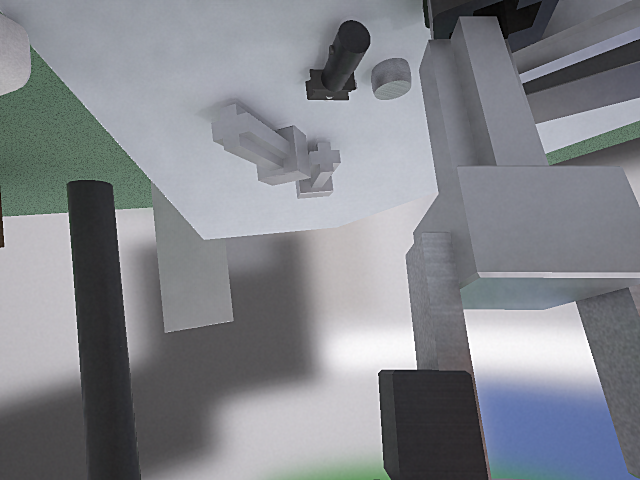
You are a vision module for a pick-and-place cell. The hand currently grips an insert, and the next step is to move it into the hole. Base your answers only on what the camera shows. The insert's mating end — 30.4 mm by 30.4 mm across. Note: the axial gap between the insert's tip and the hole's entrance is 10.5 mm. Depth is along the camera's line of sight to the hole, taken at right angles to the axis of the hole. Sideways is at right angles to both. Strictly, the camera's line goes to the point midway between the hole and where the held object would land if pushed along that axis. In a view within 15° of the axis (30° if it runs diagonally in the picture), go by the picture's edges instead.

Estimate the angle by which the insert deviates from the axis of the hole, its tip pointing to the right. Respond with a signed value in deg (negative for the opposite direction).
-4
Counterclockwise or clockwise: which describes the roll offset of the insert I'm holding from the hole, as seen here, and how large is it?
Clockwise, 23°.
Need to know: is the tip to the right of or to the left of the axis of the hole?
Left
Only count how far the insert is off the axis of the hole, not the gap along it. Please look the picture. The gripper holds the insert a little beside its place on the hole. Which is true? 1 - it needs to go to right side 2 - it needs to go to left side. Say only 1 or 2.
1
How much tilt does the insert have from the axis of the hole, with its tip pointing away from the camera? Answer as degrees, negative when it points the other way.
21
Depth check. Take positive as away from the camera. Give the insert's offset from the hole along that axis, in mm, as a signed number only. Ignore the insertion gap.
-9.6
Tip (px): (460, 55)
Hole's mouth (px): (490, 30)
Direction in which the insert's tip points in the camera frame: [0.01, -0.92, 0.38]
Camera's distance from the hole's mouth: 17.2 cm
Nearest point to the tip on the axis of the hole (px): (494, 54)
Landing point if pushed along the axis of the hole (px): (457, 30)
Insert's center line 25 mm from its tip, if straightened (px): (469, 114)
